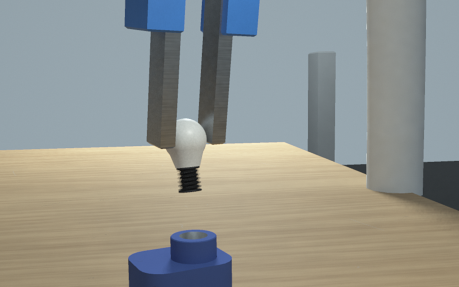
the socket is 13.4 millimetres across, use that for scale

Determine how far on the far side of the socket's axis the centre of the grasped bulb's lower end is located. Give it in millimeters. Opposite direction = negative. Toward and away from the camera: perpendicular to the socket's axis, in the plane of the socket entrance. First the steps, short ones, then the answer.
Bottom at [190, 191], socket at [193, 235]
Gap along the axis ≈ 19.3 mm
Pushed straight in, it lands at [191, 230]
Its miss has a component of 5.0 px farther from the camera
Scale that way ≈ 0.55 px/mm
Offset = 5.0 / 0.55 = 9.1 mm
Answer: 9.1
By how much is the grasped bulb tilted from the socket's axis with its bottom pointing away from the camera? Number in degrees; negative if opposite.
-8
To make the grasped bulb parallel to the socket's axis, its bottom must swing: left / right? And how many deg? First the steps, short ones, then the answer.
Bottom at [190, 191]
30 mm back along its center line: [184, 130]
If it were straight, that would be at [189, 129]
The difference has a component of 5.0 px left
At about 2.08 px/mm, that's 5.0 / 2.08 = 2.4 mm
Its top leans asin(2.4 / 30) = 5° that way, so its bottom points right
Answer: Left, 5 deg
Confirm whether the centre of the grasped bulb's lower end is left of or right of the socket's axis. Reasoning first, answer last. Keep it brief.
Bottom at [190, 191], socket at [193, 235]
Gap along the axis ≈ 19.3 mm
Pushed straight in, it lands at [191, 230]
Its miss has a component of 2.4 px left
Scale that way ≈ 2.09 px/mm
Offset = 2.4 / 2.09 = 1.1 mm
Answer: Left
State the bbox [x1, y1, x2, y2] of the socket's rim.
[179, 231, 207, 239]
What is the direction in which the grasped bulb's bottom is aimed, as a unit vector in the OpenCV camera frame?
[0.10, 0.99, -0.02]
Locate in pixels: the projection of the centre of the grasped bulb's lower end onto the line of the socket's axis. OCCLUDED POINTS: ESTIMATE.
[192, 195]
